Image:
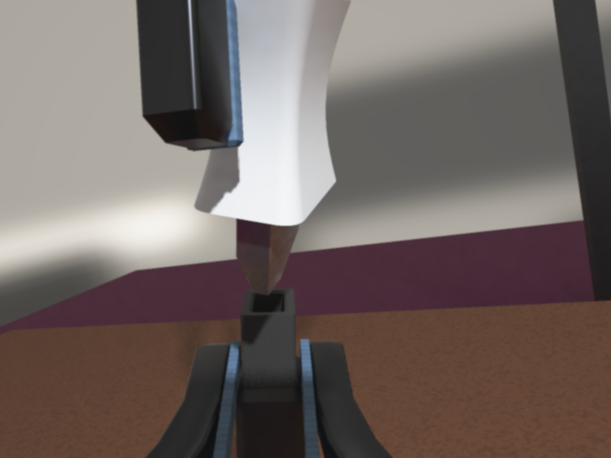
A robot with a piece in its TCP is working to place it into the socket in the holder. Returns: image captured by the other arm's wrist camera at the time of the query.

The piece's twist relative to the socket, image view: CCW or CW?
CW

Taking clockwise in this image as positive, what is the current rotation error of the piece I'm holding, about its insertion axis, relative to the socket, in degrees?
+19°

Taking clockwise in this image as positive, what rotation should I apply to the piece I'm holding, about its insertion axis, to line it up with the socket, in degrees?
-19°

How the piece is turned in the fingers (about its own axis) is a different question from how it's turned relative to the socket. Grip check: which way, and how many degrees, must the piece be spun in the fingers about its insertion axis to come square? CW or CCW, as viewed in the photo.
CW 2°

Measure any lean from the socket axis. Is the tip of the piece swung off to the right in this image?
No.

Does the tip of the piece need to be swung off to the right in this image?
Yes.

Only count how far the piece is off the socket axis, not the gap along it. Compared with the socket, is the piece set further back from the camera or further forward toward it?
Further forward

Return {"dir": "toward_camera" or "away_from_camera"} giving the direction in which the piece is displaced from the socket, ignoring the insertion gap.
{"dir": "toward_camera"}

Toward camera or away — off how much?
32 mm toward the camera.

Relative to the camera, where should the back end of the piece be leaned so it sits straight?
Away from the camera

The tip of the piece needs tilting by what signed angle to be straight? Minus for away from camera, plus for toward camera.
+14°
